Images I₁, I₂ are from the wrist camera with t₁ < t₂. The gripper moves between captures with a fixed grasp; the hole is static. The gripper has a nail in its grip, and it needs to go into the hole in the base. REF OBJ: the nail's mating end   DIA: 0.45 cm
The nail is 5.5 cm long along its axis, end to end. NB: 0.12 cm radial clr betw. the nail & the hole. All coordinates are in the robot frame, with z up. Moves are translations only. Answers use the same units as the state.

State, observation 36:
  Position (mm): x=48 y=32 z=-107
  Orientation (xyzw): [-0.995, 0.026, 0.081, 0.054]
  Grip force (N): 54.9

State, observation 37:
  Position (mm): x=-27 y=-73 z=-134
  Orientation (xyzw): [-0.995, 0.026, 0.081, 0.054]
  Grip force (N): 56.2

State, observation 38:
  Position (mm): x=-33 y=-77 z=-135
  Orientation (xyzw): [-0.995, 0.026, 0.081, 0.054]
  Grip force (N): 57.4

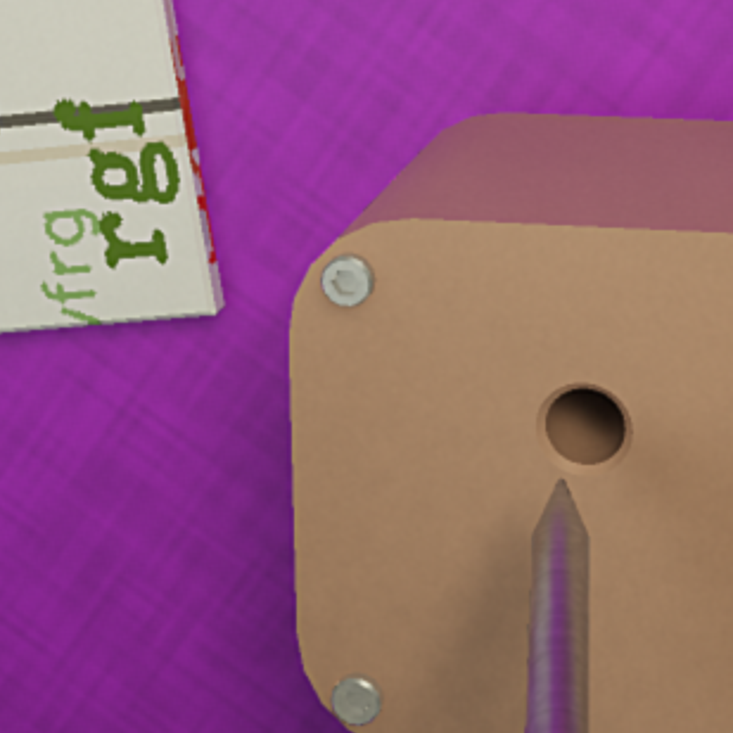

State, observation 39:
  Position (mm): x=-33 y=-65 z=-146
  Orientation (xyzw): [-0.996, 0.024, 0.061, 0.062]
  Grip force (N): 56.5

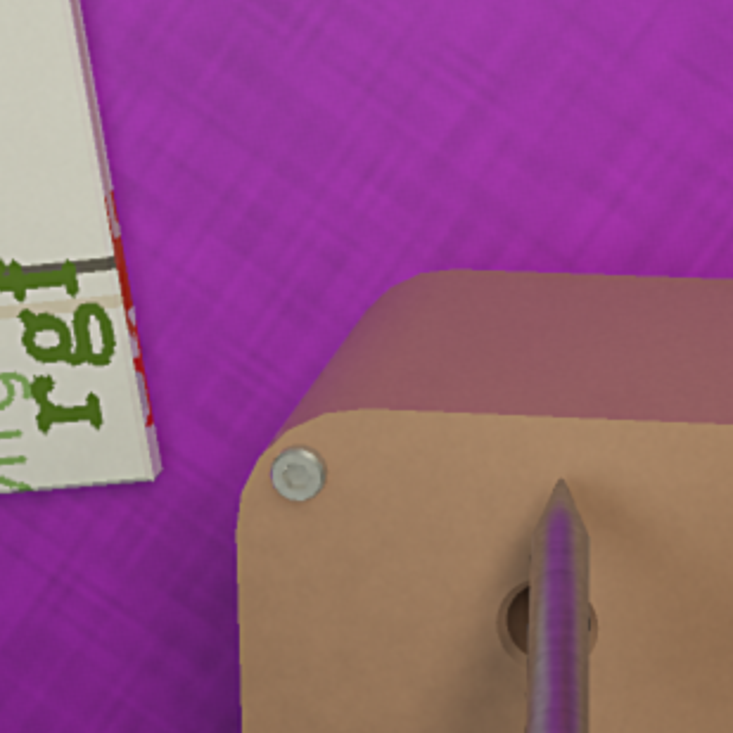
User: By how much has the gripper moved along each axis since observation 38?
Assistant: x=0 y=12 z=-11

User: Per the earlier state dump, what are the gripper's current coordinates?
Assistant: x=-33 y=-65 z=-146
